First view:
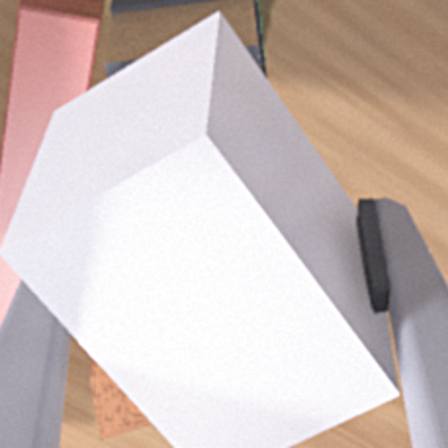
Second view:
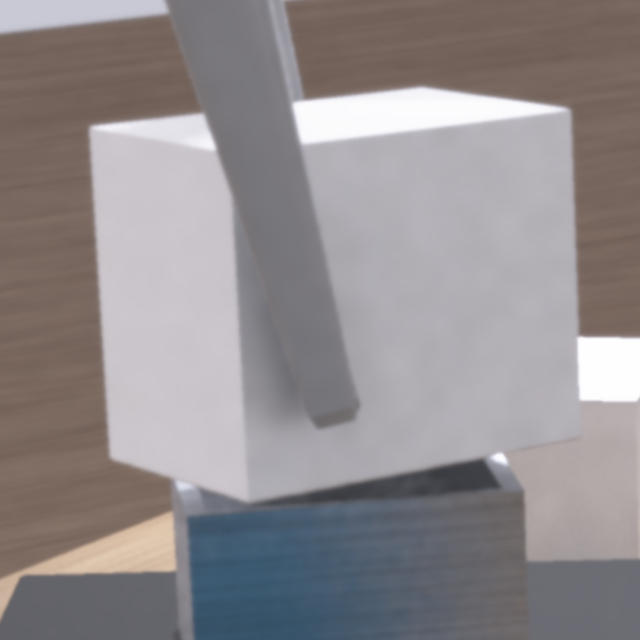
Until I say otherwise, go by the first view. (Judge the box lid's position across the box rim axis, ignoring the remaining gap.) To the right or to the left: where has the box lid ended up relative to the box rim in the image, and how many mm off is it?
To the right, 2.7 mm

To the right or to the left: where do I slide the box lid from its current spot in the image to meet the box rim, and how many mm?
To the left, 2.7 mm

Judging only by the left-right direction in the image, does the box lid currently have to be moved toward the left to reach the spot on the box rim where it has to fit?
Yes

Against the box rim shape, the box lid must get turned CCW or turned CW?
CW

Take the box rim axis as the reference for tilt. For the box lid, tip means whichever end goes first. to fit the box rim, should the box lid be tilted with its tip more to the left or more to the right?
left

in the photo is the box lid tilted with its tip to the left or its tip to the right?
right

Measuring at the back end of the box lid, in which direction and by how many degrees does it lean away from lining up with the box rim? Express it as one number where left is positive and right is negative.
+3°

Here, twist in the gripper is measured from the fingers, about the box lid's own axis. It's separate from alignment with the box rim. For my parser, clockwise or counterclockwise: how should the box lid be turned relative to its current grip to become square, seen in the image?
clockwise

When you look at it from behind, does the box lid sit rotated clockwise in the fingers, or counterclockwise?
counterclockwise
